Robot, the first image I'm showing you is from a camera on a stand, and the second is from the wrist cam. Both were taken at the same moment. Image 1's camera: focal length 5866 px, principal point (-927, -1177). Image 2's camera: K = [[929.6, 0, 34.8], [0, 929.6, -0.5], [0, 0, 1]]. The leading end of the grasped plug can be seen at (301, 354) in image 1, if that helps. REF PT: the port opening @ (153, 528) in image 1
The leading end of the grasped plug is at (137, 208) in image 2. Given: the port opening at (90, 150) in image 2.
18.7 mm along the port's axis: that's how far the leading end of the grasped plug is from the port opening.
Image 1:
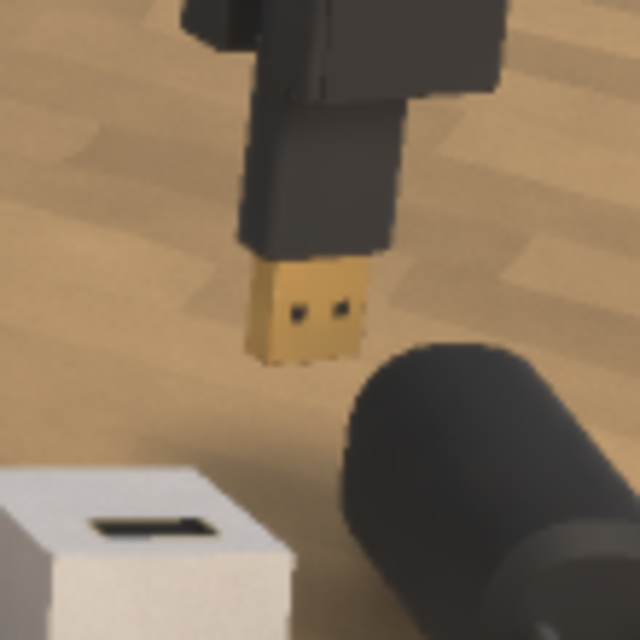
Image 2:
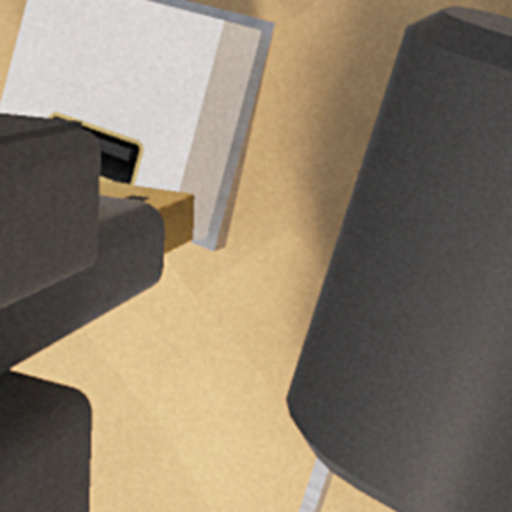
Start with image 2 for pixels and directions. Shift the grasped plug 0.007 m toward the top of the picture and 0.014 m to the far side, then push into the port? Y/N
No. Swing the grasped plug's tail end 4.8° toward the top of the picture, pivoting on its tip. Roll it 11.9° clockwise, as seen from its tail end. Then make that move, and slide it straight in.

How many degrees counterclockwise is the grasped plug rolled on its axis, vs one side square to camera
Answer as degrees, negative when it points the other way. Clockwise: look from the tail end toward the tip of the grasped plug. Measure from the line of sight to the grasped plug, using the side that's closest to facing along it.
-26.7

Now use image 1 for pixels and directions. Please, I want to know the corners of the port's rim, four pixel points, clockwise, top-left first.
(87, 521), (200, 519), (219, 536), (106, 537)

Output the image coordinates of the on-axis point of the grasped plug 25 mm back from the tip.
(326, 129)

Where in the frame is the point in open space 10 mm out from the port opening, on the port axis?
(159, 435)

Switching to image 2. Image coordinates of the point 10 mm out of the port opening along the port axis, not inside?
(50, 152)

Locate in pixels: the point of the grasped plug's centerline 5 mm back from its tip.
(113, 217)

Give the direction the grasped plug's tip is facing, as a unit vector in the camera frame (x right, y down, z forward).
[0.52, 0.02, 0.85]

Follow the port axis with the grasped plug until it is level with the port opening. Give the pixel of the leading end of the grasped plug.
(204, 195)

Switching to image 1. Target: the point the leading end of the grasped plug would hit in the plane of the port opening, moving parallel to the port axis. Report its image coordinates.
(291, 527)

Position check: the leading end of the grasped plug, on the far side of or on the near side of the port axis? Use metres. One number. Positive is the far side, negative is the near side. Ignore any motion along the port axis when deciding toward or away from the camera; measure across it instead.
0.006

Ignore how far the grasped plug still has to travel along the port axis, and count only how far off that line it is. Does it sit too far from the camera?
Yes.

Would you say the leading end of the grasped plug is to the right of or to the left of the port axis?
right

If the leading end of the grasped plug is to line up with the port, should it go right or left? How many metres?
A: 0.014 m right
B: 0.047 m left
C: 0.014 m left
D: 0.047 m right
C

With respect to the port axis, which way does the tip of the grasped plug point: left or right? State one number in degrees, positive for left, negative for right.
2.3

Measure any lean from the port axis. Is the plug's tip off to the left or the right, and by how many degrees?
The left, 2.3°
